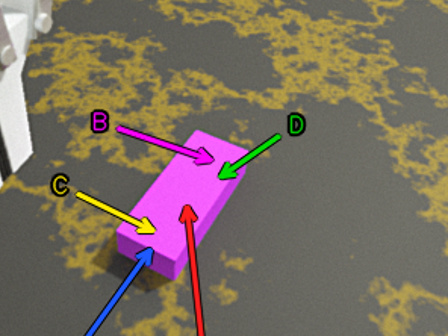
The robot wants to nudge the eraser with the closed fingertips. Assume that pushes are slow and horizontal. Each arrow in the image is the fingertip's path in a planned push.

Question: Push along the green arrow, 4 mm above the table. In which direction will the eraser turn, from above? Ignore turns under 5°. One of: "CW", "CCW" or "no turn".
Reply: no turn
